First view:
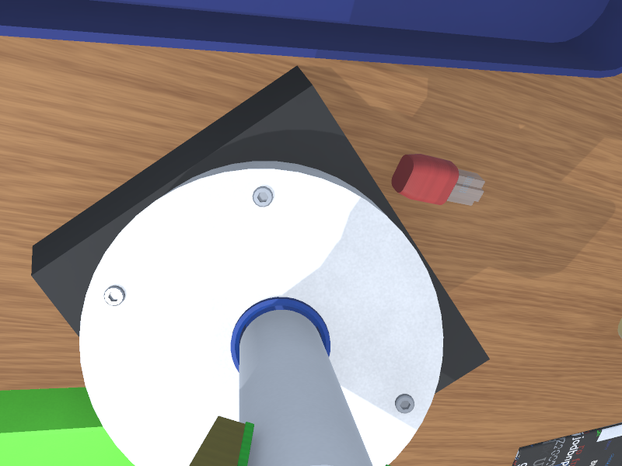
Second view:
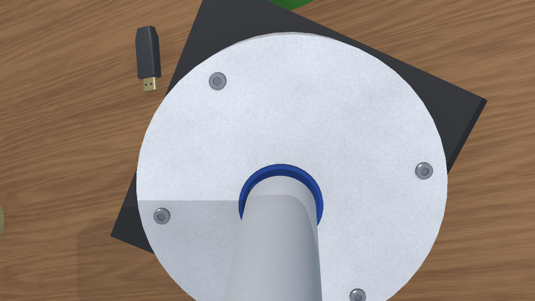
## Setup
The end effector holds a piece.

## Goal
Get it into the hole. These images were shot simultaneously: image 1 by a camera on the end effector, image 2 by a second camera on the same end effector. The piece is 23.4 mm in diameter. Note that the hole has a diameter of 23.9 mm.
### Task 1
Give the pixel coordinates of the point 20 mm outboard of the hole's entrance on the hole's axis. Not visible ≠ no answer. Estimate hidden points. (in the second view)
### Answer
(281, 229)
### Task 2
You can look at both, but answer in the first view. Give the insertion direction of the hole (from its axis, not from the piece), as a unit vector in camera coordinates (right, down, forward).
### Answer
[-0.04, -0.18, 0.98]
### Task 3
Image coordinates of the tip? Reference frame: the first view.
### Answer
(280, 349)
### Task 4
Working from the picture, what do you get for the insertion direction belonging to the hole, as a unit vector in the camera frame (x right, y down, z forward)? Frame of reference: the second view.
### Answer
[0.02, -0.24, 0.97]
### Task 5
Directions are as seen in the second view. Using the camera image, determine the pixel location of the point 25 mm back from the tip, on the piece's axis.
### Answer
(277, 244)
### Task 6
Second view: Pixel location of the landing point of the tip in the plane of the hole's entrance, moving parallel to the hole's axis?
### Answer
(280, 206)
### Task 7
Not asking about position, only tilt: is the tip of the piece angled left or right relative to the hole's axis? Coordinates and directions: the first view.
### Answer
left
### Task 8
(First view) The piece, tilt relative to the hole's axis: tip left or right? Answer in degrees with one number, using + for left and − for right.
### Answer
4
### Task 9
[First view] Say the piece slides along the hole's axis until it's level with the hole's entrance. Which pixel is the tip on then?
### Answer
(281, 347)
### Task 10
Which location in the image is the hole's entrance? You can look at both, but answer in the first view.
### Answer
(280, 346)
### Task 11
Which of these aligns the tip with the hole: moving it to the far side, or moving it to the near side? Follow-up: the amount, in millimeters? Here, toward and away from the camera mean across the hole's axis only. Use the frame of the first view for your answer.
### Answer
0.0 mm
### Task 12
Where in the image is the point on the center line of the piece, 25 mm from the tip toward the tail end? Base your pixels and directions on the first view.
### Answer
(287, 382)
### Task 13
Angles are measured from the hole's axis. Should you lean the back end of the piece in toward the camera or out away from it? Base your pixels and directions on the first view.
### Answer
away
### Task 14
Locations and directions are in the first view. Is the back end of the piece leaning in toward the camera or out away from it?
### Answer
toward
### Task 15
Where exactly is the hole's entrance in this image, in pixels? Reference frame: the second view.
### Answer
(280, 206)
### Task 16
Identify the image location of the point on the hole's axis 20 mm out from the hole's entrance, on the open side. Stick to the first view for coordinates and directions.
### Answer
(279, 374)
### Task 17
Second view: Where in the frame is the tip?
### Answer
(280, 208)
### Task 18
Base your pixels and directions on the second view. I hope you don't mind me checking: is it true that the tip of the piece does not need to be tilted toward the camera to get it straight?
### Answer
Yes
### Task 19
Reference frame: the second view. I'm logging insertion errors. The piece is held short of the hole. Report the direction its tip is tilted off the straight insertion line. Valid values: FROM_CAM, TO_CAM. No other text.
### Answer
TO_CAM
